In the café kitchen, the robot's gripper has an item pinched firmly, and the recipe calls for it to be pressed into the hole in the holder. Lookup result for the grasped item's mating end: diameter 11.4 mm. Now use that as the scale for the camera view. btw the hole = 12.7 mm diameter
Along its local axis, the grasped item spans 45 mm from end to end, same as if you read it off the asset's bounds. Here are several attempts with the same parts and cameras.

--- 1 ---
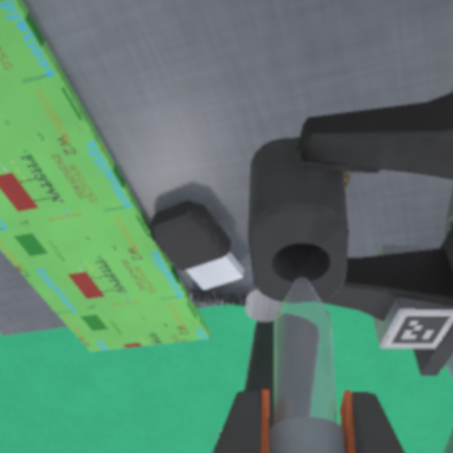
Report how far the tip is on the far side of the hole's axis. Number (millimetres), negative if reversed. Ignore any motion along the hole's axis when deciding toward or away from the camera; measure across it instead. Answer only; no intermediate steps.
0.0
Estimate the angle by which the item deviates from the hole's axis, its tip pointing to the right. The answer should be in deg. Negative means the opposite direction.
0
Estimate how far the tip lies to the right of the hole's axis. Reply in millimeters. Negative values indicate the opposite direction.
0.0

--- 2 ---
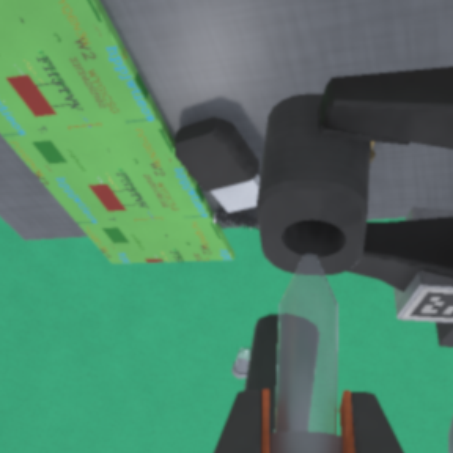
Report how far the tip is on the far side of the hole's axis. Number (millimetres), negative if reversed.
1.6
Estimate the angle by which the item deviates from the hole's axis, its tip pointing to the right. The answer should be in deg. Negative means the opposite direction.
-3
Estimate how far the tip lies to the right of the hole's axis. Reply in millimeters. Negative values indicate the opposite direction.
-0.5

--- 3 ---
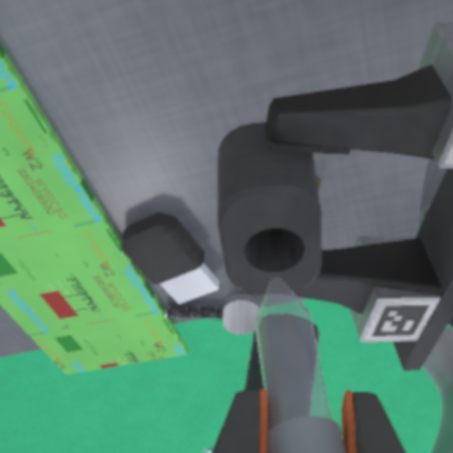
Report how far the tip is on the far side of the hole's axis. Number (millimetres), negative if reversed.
4.7
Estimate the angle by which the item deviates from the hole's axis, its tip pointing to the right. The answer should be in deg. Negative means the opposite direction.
-4

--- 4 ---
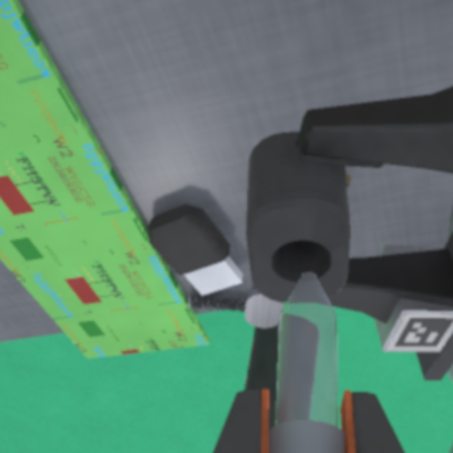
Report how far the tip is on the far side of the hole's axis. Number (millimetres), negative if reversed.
2.0
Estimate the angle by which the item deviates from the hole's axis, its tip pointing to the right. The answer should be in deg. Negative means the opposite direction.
2
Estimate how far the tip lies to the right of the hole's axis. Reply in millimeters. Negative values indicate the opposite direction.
1.4

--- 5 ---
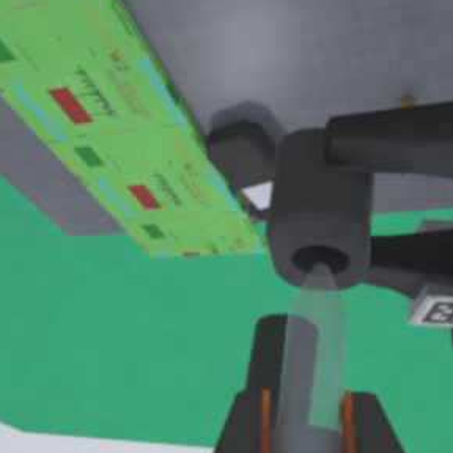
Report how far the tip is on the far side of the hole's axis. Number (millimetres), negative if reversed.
-4.5
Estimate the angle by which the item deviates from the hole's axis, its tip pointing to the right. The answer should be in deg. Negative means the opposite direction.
-1
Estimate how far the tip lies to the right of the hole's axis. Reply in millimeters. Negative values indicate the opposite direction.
0.3

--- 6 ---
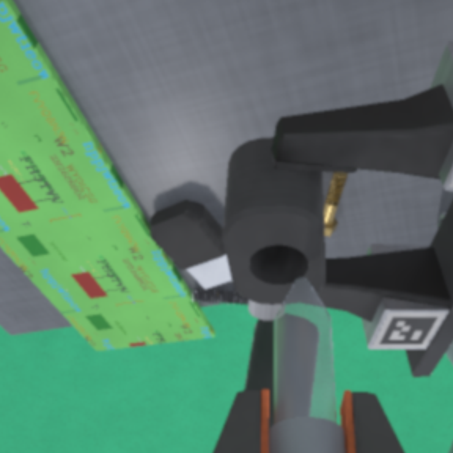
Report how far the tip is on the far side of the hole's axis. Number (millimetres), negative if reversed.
1.4
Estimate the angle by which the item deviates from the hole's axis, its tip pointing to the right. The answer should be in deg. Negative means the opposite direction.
-1
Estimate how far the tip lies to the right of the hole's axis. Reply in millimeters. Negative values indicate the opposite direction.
4.9

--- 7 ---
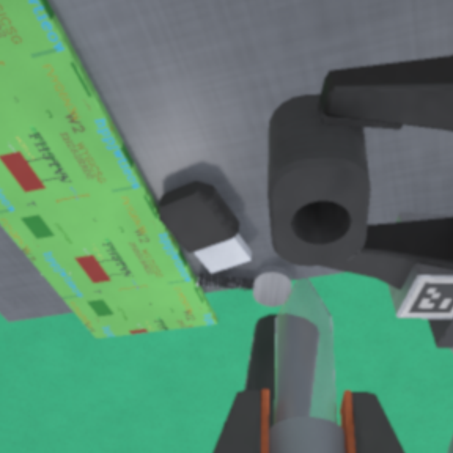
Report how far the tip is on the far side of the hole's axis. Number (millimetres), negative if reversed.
5.8
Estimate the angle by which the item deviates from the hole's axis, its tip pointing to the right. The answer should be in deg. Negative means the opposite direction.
0
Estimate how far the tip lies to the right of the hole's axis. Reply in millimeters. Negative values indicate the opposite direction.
-4.3

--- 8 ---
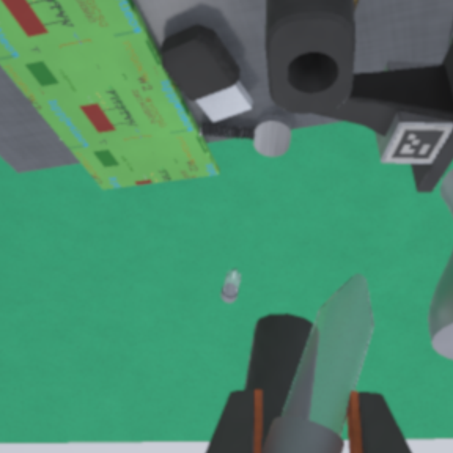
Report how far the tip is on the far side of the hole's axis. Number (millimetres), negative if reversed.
-2.6
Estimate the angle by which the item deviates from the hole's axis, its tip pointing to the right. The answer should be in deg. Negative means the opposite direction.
17
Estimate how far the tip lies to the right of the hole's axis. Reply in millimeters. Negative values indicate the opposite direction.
9.1
